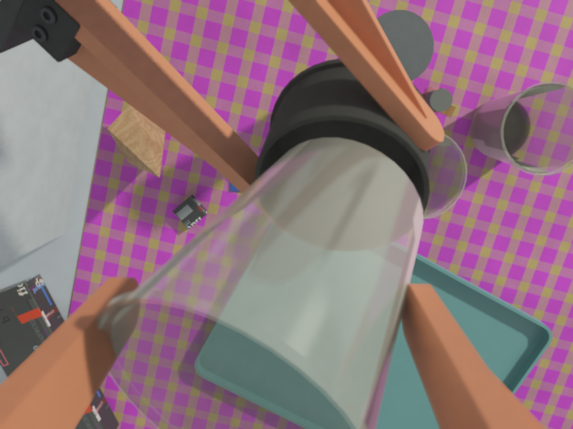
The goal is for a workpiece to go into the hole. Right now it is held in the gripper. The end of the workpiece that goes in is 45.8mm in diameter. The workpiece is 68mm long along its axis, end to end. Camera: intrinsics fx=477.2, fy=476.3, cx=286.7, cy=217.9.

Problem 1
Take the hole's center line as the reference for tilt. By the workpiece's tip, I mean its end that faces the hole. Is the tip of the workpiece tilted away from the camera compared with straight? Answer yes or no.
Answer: yes
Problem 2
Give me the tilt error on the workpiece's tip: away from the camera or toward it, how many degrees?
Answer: Away from the camera, 3°
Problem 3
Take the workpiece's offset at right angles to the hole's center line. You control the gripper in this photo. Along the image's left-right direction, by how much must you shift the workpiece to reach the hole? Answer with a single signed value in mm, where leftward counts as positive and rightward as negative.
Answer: +2 mm
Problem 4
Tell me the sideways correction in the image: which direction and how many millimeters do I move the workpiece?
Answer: Left, 2 mm
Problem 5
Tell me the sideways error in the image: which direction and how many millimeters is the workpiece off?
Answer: Right, 2 mm
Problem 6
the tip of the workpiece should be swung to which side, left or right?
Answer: left
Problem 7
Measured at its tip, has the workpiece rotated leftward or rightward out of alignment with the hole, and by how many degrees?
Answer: Rightward, 14°
